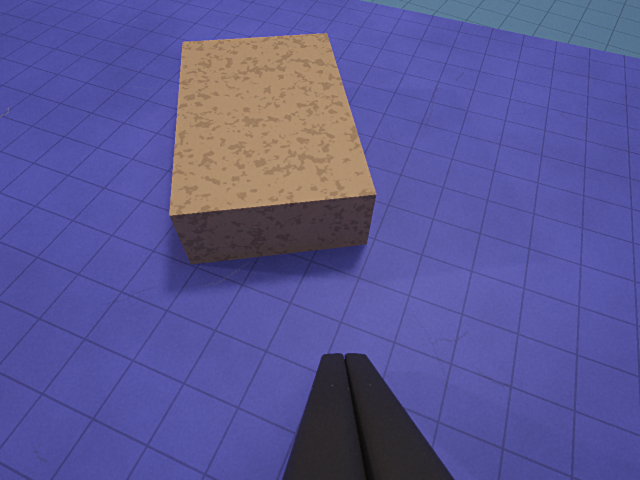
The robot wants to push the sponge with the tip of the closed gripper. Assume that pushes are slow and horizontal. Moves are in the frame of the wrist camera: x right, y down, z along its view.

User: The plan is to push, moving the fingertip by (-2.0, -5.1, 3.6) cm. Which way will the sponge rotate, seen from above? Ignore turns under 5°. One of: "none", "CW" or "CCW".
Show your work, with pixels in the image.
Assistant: The push goes from (343, 358) to (286, 201).
In the image, it goes mostly up.
The center of mass is at (267, 134). Projected to the push's height, it's at (268, 147).
The push's line passes through the center of mass.
Pushing up, through the center of mass, slides it with almost no turn.
Answer: none

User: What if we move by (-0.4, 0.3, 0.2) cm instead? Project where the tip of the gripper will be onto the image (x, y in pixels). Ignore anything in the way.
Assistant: (330, 365)
